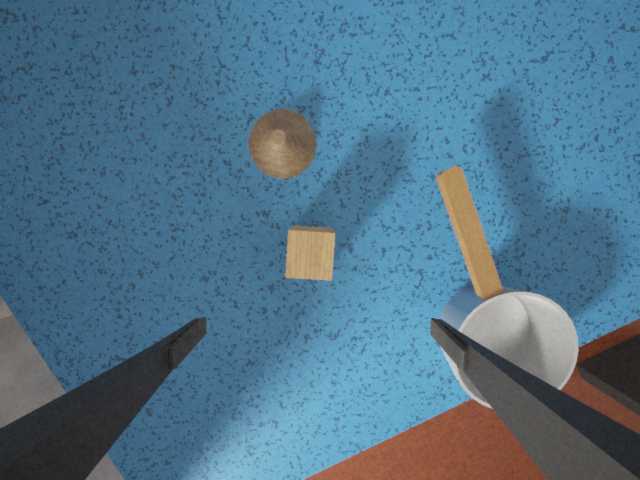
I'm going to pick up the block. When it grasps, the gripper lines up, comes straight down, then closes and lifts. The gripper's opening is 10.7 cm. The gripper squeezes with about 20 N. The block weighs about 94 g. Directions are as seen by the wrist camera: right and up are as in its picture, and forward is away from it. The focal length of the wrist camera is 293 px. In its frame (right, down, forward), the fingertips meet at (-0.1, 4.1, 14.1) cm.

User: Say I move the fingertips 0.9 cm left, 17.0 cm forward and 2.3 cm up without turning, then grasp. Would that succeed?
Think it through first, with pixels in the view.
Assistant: Open fingertips: (260, 257) and (361, 257)
Their height above the table: 5.1 cm
Way in: clear.
The fingers overlap it by 2.1 cm from their tips.
Width at the pads: 4.6 cm
Once gripped, the pads press on it head-on.
Weight: about 94 g
Center of mass: (311, 250), 0.5 cm horizontally from the middle of where it's gripped
The pads can hold that.
Answer: Yes

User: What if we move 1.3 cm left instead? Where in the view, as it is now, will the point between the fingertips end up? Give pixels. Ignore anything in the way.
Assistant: (291, 325)

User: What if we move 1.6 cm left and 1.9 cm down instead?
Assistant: (285, 364)

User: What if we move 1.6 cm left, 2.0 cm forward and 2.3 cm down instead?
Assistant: (288, 356)

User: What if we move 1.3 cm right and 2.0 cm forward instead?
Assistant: (341, 314)
